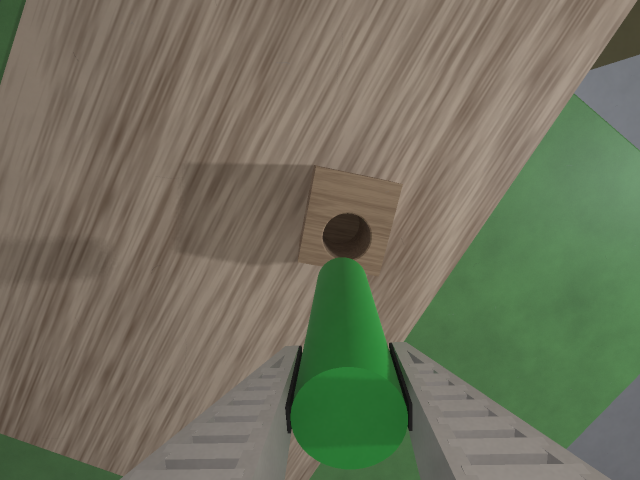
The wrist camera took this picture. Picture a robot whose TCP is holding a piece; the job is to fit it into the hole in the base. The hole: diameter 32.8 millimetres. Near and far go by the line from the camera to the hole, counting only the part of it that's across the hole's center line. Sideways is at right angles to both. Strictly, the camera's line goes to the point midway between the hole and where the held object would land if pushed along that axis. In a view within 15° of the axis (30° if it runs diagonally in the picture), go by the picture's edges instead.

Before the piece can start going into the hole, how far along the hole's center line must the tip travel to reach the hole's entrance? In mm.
Unclear from this far: roughly 22 to 45 mm. A closer look would settle it.

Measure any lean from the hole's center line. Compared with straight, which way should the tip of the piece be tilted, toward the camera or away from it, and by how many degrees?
Toward the camera, 5°
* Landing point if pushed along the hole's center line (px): [335, 260]
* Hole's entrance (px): [346, 237]

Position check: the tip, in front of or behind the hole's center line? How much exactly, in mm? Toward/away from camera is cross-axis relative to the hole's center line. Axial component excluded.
11.9 mm behind

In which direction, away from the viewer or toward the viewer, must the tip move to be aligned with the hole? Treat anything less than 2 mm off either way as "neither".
Toward
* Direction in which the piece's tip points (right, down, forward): [0.04, -0.20, 0.98]
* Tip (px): [342, 281]
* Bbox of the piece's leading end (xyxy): [317, 257, 366, 304]

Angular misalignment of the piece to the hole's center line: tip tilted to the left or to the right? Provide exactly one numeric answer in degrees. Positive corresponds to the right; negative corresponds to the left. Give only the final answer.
4

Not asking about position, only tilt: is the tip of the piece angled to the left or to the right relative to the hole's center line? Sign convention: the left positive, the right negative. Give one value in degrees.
-4
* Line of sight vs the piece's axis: 17 degrees
